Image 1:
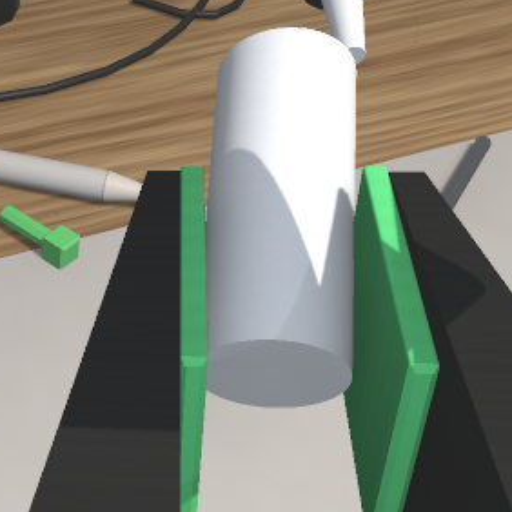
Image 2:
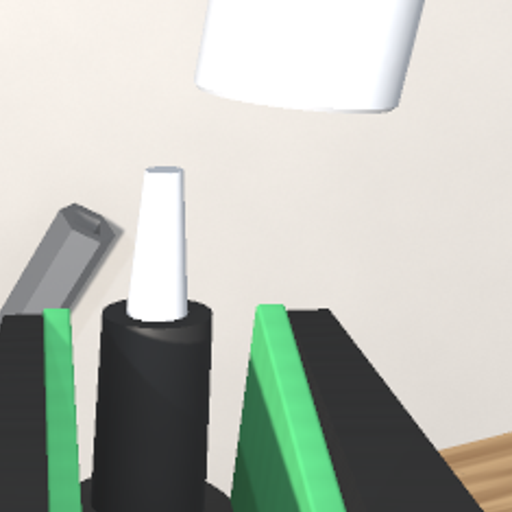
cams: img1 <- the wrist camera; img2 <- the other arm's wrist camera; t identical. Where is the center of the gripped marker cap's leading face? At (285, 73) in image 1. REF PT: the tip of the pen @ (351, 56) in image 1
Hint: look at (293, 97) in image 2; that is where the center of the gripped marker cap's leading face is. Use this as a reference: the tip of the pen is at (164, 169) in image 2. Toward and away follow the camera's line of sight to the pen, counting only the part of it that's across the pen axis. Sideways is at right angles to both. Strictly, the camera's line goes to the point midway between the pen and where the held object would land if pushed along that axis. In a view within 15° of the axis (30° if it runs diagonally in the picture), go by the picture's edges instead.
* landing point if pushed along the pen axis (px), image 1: (280, 33)
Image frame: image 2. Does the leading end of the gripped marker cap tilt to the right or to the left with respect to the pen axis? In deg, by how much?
left, 7°
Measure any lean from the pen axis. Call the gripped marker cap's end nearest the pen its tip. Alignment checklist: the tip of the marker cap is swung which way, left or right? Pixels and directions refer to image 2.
left
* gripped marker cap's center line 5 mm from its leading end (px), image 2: (312, 8)
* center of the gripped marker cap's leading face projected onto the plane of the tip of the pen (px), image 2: (285, 177)
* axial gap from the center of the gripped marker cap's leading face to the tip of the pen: 0.005 m
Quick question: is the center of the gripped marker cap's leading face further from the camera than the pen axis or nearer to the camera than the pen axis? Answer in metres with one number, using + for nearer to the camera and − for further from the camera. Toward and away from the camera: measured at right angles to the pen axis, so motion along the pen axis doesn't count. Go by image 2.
0.002
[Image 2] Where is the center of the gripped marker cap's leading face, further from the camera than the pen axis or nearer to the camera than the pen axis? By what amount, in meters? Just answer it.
nearer, 0.002 m
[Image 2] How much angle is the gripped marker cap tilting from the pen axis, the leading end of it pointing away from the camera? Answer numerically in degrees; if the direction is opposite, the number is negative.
-2
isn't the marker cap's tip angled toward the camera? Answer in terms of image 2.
yes
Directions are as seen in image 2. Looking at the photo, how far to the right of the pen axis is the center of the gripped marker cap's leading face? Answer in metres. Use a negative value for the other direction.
0.007
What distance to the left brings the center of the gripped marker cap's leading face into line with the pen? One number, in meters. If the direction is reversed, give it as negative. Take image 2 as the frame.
0.007
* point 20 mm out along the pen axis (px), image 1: (381, 235)
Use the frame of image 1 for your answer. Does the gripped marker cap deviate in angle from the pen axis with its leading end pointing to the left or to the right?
right
